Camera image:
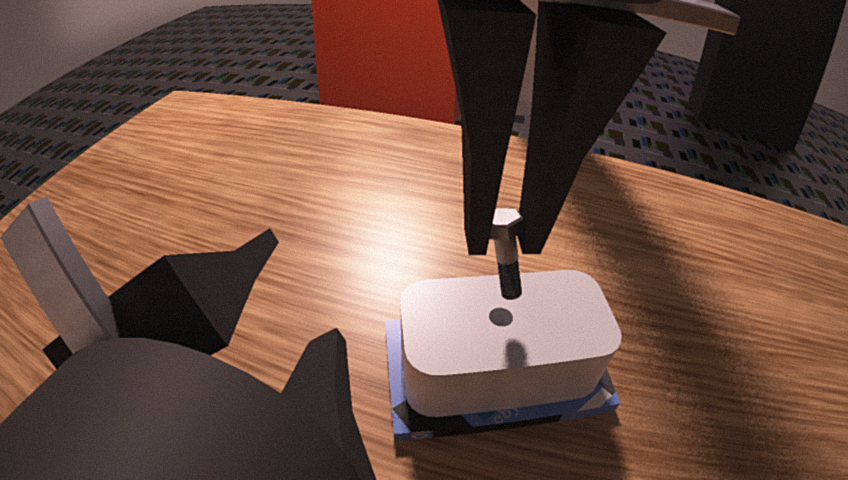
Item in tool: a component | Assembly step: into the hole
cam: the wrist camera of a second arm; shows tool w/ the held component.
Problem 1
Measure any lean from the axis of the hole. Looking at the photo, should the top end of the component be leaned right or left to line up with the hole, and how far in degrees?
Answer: Right, 16°
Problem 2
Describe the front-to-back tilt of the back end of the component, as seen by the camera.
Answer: Leaning away from the camera
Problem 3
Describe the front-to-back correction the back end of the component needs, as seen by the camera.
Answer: Leaning toward the camera
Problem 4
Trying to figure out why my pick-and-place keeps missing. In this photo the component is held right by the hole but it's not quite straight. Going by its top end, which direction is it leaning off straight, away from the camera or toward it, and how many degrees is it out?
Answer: Away from the camera, 8°
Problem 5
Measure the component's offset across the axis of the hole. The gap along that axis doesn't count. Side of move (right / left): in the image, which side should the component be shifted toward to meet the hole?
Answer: Left
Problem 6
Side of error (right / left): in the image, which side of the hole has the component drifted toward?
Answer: Right
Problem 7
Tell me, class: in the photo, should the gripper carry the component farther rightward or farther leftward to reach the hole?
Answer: It should carry it farther leftward.
